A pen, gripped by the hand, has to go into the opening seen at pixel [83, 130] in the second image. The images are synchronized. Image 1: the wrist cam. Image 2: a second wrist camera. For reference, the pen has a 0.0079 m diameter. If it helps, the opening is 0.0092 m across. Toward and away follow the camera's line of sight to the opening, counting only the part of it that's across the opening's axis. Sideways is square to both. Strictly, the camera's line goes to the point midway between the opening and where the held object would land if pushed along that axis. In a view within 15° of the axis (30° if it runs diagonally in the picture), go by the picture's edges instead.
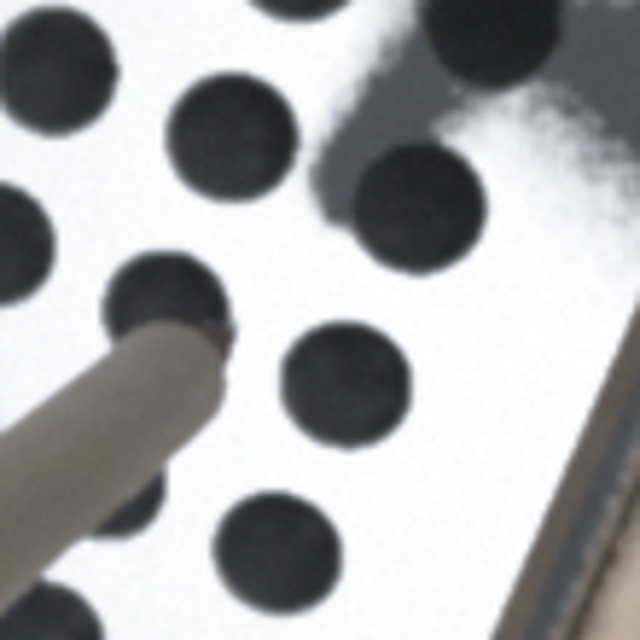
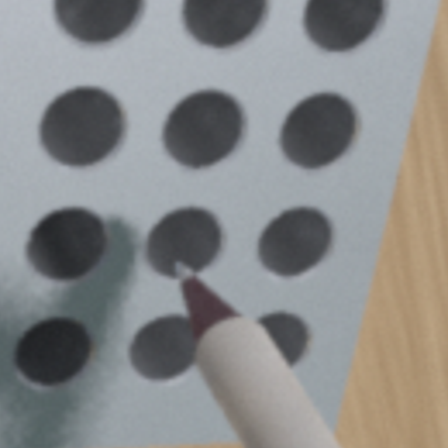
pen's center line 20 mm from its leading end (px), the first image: [151, 394]
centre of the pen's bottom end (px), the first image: [235, 326]
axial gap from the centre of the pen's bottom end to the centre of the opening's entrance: 17.0 mm
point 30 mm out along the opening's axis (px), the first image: [235, 492]

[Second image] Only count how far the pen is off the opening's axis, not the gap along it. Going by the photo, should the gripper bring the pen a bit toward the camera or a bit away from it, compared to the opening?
A bit toward the camera, 8.7 mm.

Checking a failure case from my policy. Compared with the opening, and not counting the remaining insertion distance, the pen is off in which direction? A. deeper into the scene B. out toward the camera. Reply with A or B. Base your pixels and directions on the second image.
A
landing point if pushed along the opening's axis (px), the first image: [297, 275]
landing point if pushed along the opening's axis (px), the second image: [128, 184]
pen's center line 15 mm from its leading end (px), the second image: [226, 343]
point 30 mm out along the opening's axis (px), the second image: [173, 278]
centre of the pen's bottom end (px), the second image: [178, 265]
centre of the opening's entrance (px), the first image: [345, 385]
